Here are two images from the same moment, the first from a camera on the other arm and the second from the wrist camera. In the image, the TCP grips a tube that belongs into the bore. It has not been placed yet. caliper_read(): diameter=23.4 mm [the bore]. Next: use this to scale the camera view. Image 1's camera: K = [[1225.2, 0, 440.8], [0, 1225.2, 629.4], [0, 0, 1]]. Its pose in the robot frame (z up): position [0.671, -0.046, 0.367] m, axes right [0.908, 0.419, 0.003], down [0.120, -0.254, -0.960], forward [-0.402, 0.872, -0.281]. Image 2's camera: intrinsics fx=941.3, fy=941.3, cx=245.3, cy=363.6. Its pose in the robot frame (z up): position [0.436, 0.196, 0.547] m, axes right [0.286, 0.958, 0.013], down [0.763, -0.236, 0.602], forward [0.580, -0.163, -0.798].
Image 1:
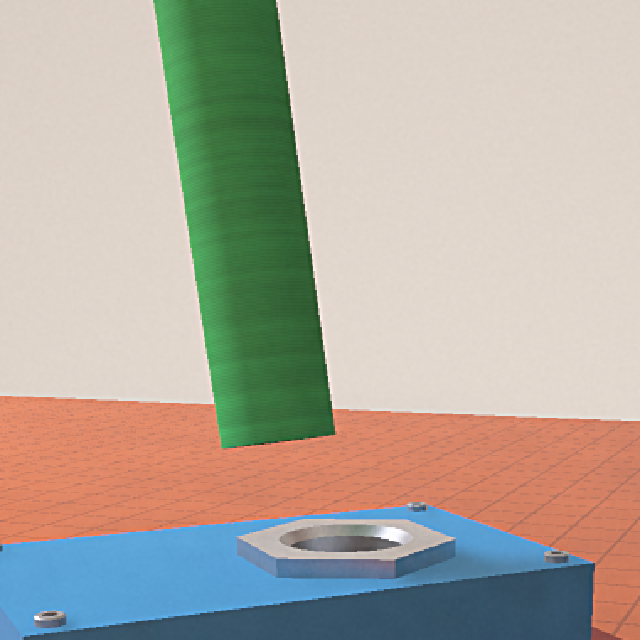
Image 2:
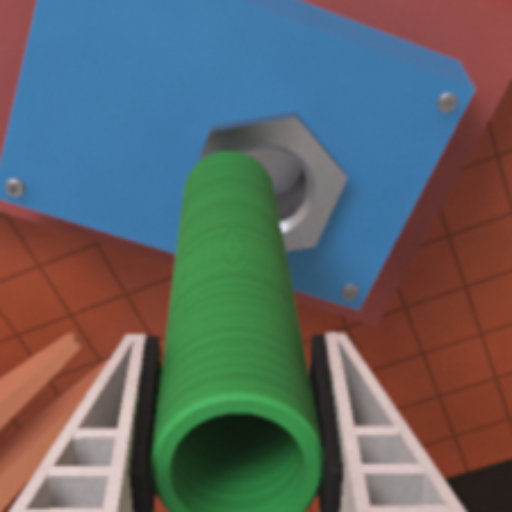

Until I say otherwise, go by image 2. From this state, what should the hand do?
Swing the tube's back end 10° to the far side, pivoting on its tip. Shift the tube 9.4 mm right and 8.9 mm to the far side. Then slide it straight in.
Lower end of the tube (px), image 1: [278, 441]
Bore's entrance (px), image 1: [345, 537]
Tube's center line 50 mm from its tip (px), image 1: [241, 181]
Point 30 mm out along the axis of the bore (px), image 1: [343, 389]
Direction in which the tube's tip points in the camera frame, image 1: [0.12, 0.98, 0.15]
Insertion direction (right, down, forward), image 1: [0.00, 0.96, 0.28]
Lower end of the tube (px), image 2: [228, 196]
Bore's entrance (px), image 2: [265, 191]
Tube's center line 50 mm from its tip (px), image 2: [231, 267]
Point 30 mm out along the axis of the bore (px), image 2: [268, 246]
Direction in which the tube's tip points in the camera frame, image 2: [-0.03, -0.45, 0.89]
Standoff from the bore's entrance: 19.8 mm
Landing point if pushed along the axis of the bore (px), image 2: [229, 162]
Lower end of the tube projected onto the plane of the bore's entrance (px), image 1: [282, 539]
